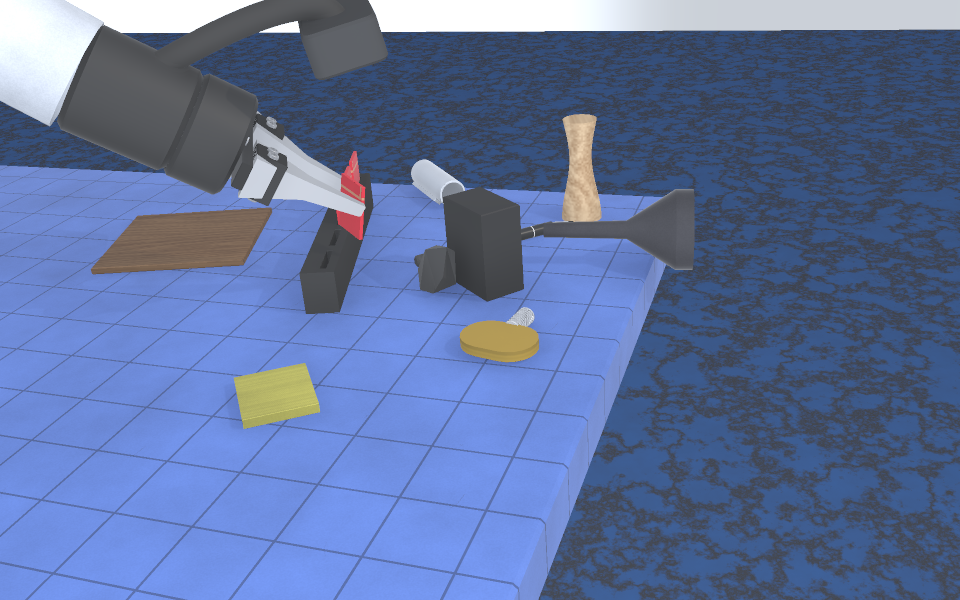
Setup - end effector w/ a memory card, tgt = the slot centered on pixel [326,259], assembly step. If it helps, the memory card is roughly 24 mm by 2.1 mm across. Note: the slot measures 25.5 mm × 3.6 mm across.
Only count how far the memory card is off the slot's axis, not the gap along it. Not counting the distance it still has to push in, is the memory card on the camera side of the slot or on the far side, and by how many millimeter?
On the far side, 5.6 mm.
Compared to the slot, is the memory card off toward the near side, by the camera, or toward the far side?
Toward the far side, 5.6 mm.
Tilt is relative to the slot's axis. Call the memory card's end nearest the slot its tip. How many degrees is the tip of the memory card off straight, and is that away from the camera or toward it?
2.6°, away from the camera
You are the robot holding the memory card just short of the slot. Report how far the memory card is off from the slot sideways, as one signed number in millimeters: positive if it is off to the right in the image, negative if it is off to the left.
+16.0 mm
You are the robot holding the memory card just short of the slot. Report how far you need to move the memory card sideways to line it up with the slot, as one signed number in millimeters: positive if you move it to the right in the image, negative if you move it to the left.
-16.0 mm
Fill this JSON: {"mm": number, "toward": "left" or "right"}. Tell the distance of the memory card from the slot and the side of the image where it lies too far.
{"mm": 16.0, "toward": "right"}
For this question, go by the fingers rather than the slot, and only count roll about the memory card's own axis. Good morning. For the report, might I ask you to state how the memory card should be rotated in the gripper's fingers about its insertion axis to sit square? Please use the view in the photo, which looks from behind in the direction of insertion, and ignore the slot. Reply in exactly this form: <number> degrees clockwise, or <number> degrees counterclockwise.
23.7 degrees clockwise
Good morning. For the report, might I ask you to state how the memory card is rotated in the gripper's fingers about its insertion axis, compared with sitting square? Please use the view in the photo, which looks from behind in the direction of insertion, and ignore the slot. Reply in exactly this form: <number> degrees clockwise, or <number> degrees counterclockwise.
23.7 degrees counterclockwise
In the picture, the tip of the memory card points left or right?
left
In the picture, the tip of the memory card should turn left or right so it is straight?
right
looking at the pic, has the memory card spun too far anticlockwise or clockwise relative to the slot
anticlockwise
